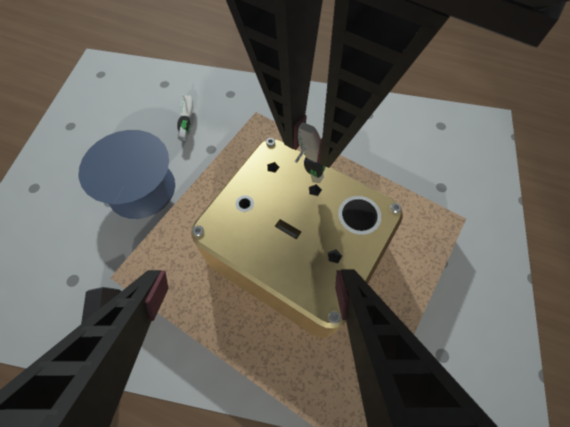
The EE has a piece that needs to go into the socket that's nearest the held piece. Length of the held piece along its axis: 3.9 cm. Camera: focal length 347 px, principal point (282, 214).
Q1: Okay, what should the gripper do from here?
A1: Swing the piece's rear end 10° right and 5° to the far side, pivoting on its tip. Shift the piece 1.2 mm to the near side. Then slide it straight in.
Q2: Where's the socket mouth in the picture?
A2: (314, 190)
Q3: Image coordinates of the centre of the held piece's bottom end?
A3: (317, 178)
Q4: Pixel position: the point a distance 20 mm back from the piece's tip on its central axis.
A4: (312, 155)
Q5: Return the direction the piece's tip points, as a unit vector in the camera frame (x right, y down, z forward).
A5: [0.19, 0.38, 0.91]
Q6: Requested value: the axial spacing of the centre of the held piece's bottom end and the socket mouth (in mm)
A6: 9.0
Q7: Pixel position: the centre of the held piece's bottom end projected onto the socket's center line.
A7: (316, 180)
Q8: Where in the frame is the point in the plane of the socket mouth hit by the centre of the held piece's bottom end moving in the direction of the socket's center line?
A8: (315, 188)
